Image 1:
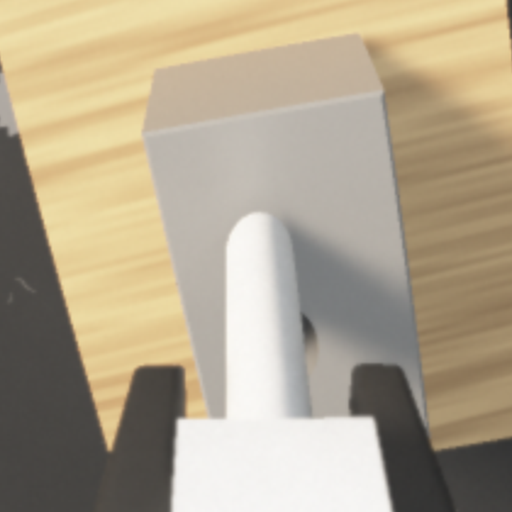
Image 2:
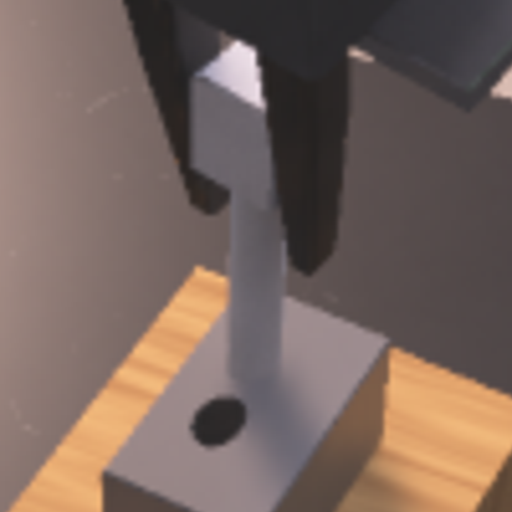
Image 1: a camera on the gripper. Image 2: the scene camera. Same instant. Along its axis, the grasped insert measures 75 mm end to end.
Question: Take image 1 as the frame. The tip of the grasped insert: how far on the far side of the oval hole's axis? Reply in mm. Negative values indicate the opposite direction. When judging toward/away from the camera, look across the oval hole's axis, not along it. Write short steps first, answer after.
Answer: Image 1: leading end at (259, 255), oval hole at (284, 346)
Image 2: leading end at (253, 360), oval hole at (218, 421)
Let g be the gap along the axis, d the offset away from image 1's camera, and s the offset to the right in image 1
s ≈ -2.5 mm
In image 1 it looks -12.4 mm out along the axis: 0.49 g + 0.87 d + 0.01 s = -12.4
In image 2 it looks 11.6 mm out along the axis: 0.64 g - 0.64 d - 0.42 s = 11.6
Solving: g = 1.4 mm, d = -15.0 mm
Answer: -15.0
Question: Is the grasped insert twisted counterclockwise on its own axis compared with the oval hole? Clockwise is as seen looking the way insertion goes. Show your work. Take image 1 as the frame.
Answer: Across its leading end, its midline runs from (226, 255) to (292, 255)
Matched to the oval hole, that would run from (227, 261) to (292, 250)
So it's rolled about 11° clockwise
Answer: no
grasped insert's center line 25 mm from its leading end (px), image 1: (265, 348)
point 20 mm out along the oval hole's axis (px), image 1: (291, 424)
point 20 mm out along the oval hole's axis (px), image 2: (221, 350)
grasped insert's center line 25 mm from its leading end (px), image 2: (257, 270)
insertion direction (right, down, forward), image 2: [-0.02, 0.71, 0.70]
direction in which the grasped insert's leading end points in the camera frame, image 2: [-0.01, 0.71, 0.70]
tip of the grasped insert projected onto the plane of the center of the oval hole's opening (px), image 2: (253, 365)
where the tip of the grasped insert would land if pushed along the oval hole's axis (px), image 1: (259, 251)
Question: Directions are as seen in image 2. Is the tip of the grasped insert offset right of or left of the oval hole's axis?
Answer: right
